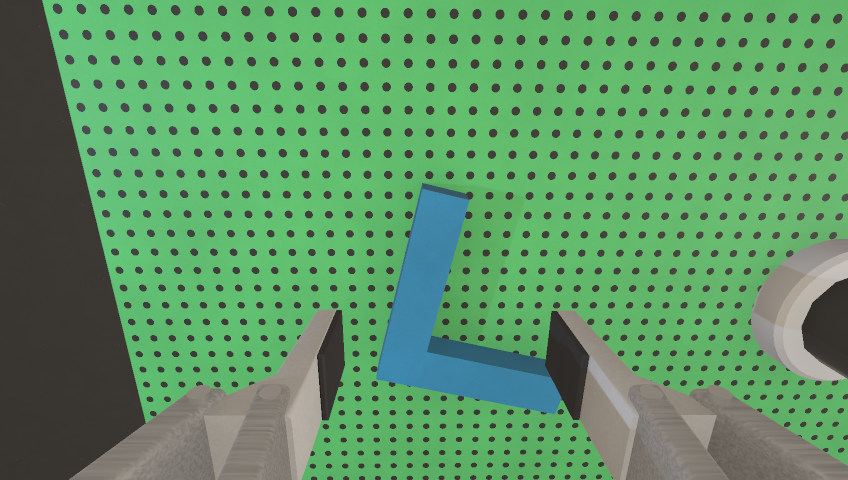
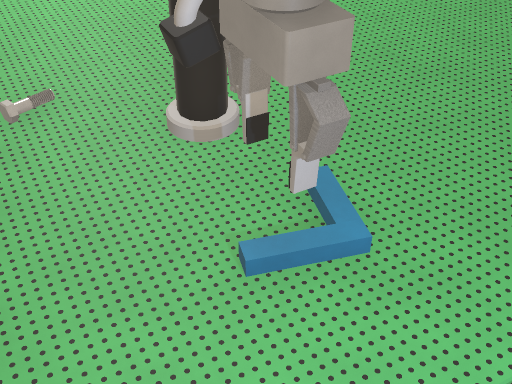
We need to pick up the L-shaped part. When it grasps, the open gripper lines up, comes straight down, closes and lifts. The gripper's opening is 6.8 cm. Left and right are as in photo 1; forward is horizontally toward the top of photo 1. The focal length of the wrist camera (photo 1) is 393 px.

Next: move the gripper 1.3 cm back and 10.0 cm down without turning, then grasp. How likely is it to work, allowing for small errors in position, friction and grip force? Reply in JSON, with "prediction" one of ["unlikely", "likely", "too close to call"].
{"prediction": "likely"}

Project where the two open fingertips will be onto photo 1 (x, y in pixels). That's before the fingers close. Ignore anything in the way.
(376, 267) and (492, 267)

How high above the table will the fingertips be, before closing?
1.2 cm

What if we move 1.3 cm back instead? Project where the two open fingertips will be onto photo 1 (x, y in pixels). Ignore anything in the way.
(346, 371) and (544, 371)

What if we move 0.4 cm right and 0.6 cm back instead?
(355, 355) and (556, 355)

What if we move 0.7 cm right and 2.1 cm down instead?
(373, 308) and (549, 309)

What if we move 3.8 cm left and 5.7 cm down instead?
(283, 274) and (429, 274)
